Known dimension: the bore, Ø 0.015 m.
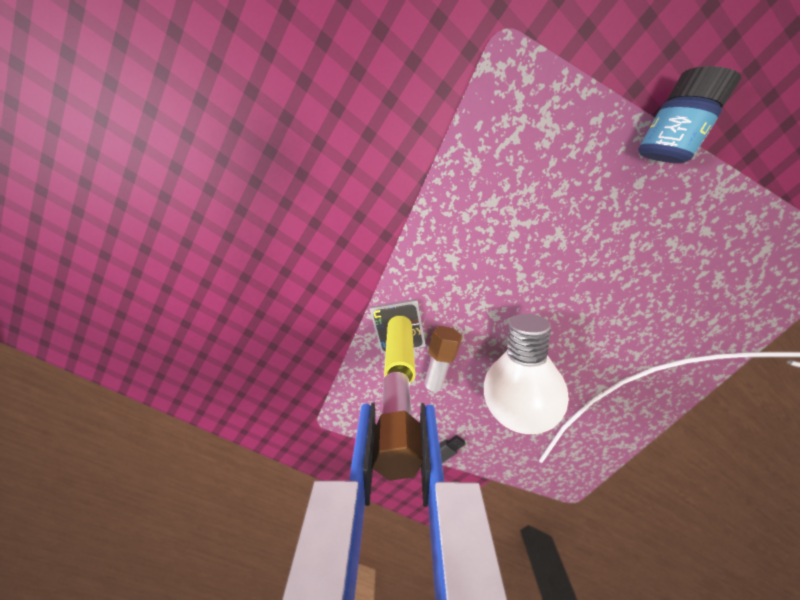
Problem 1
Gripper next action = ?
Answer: Shift the grasped round peg 2.1 mm right and 1.9 mm closer to the camera. Then guide it straight in.
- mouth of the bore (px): [399, 375]
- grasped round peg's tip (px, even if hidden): [396, 380]
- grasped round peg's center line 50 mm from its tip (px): [397, 463]
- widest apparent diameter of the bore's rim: 26 px
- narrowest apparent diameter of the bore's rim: 20 px
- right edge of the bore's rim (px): [412, 375]
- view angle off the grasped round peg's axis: 41.4 deg
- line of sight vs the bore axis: 40.3 deg
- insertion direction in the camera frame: [0.00, -0.44, 0.90]
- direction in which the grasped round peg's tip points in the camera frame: [-0.02, -0.44, 0.90]
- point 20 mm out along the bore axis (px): [399, 401]
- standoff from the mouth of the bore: 2.8 mm
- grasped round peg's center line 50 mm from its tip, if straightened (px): [394, 463]
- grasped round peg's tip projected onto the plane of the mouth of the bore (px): [396, 377]
